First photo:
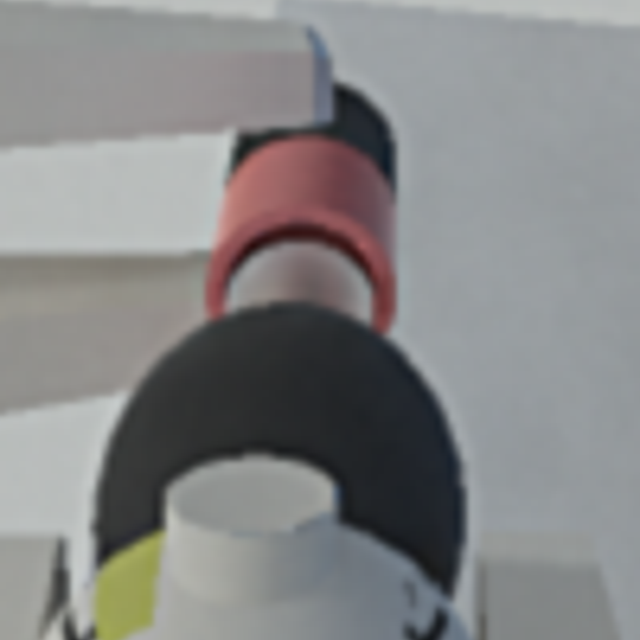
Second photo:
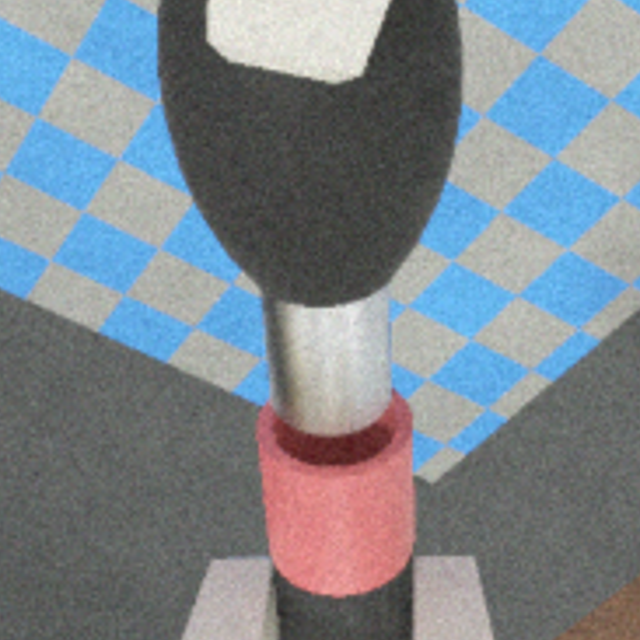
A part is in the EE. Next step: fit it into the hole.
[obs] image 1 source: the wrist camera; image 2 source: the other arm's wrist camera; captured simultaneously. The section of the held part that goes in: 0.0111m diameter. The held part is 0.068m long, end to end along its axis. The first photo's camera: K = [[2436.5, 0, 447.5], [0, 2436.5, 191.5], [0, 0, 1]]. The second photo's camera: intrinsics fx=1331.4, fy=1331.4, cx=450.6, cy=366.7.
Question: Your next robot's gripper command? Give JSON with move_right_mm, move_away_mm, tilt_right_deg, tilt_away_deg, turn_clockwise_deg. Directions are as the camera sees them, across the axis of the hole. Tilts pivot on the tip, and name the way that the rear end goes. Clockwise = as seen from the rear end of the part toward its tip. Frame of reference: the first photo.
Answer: {"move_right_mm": 0.0, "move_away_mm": 0.2, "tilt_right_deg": 0, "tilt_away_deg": 0, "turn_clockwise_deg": 0}
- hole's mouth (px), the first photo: (301, 296)
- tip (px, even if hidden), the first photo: (299, 310)
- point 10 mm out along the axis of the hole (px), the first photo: (296, 349)
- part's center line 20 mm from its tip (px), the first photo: (289, 425)
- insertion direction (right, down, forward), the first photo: [-0.02, -0.34, 0.94]
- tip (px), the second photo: (331, 396)
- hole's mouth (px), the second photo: (335, 422)
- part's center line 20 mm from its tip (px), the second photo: (320, 213)
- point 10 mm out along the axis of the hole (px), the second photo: (330, 338)
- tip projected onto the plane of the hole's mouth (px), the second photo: (333, 422)
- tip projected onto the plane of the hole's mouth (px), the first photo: (301, 294)
